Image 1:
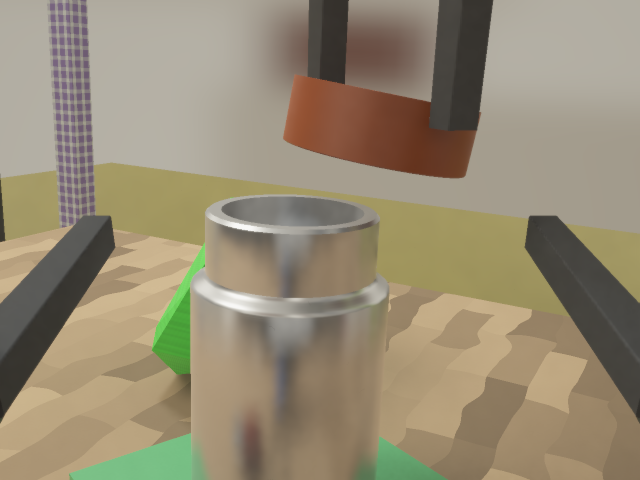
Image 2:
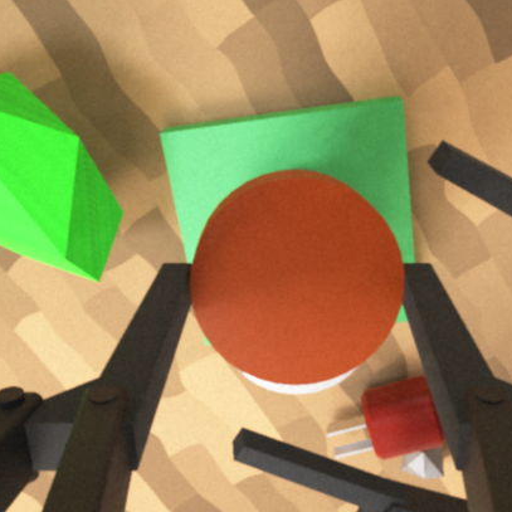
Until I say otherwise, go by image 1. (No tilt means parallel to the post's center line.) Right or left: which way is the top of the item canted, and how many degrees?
Right, 9 degrees

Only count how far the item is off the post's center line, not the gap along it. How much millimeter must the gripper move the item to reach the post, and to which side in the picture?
21 mm to the left

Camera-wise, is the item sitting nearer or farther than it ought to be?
farther

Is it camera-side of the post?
No.

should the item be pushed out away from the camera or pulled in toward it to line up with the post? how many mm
pulled in toward the camera, 14 mm
